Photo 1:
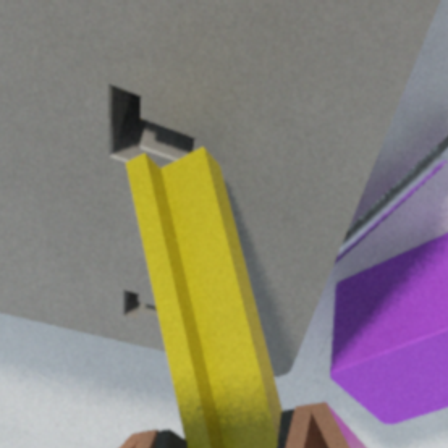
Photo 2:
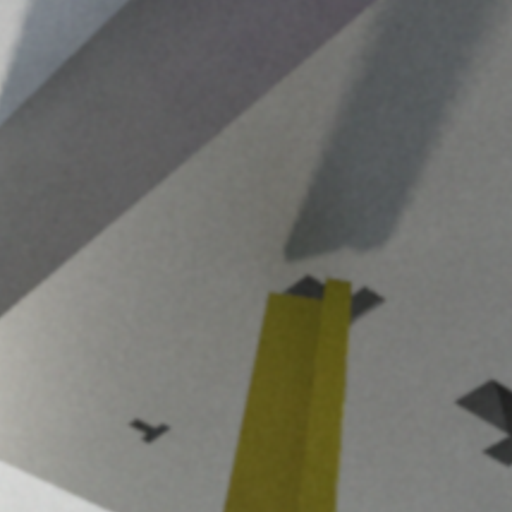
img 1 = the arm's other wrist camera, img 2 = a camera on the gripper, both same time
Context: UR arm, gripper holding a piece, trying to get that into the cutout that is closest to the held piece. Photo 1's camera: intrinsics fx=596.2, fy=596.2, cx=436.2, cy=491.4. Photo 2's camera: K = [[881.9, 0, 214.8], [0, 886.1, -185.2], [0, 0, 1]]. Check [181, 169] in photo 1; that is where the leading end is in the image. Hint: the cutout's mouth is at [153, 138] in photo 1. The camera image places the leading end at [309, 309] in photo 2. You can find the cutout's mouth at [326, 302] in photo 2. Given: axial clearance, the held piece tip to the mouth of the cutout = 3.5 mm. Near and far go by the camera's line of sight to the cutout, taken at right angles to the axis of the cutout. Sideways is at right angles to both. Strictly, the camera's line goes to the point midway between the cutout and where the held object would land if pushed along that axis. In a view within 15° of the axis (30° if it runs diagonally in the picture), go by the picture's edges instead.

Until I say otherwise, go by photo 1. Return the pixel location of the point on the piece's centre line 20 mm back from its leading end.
[208, 284]
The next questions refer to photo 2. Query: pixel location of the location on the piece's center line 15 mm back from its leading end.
[295, 404]
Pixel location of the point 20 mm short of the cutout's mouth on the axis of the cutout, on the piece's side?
[345, 467]
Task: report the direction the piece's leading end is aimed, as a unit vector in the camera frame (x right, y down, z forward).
[0.20, -0.17, 0.96]
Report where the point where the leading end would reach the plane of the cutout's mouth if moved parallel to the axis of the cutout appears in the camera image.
[306, 285]
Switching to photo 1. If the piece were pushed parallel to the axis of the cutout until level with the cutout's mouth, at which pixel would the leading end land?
[184, 154]
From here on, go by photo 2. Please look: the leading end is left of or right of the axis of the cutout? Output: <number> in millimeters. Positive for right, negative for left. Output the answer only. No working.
-2.4
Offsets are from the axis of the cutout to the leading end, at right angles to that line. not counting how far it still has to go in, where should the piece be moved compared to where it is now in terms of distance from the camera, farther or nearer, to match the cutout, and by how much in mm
farther, 3.8 mm
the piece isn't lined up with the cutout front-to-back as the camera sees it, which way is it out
forward, toward the camera
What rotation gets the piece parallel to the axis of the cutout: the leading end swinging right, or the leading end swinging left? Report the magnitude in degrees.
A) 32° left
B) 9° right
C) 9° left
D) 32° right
C
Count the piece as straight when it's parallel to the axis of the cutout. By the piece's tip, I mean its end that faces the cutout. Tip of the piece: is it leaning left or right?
Right.
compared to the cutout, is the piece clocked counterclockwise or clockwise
counterclockwise
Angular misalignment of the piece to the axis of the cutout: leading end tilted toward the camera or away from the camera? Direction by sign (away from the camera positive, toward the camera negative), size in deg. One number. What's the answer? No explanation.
17
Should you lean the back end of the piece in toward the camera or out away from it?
away
